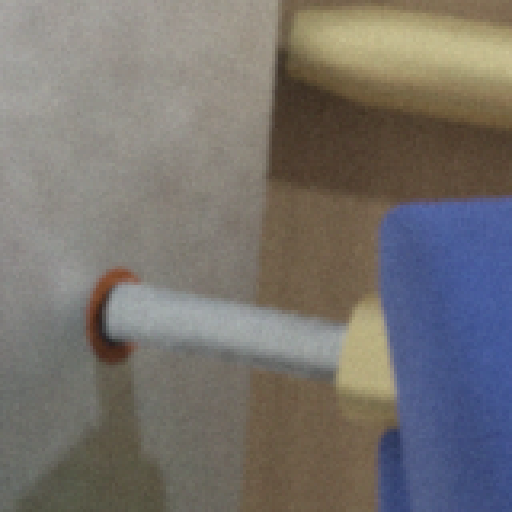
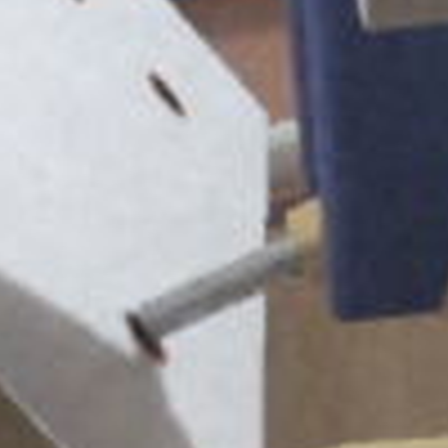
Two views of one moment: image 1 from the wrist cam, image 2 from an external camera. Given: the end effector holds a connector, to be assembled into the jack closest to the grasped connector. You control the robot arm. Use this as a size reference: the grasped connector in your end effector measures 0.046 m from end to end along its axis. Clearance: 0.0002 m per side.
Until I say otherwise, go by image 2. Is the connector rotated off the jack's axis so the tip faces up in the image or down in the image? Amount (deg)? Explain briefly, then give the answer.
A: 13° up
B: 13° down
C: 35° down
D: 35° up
Tip at (142, 325)
10 mm back along its center line: (232, 283)
If it were straight, that would be at (221, 264)
The difference has a component of 22.2 px down in the image
At about 10.32 px/mm, that's 22.2 / 10.32 = 2.2 mm
Its rear end leans asin(2.2 / 10) = 13° that way, so its tip points up in the image
Answer: A
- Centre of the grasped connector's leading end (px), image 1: (112, 309)
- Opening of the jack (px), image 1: (116, 316)
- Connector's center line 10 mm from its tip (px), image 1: (246, 335)
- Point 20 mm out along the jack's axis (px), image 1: (368, 347)
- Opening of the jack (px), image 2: (145, 338)
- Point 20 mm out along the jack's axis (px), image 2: (305, 215)
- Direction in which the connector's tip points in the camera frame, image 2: [-0.85, 0.37, 0.37]
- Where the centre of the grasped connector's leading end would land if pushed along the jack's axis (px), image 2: (138, 328)
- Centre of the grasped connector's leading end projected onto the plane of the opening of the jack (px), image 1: (106, 308)
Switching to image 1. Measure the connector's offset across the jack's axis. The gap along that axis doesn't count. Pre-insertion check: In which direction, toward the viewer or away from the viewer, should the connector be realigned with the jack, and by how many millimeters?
Away from the viewer, 1.1 mm
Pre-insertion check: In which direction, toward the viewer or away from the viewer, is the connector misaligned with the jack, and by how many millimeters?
Toward the viewer, 1.1 mm
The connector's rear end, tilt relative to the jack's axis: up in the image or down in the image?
Down
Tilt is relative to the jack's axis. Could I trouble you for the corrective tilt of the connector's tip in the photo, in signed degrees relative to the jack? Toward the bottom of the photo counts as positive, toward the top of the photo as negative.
+4°
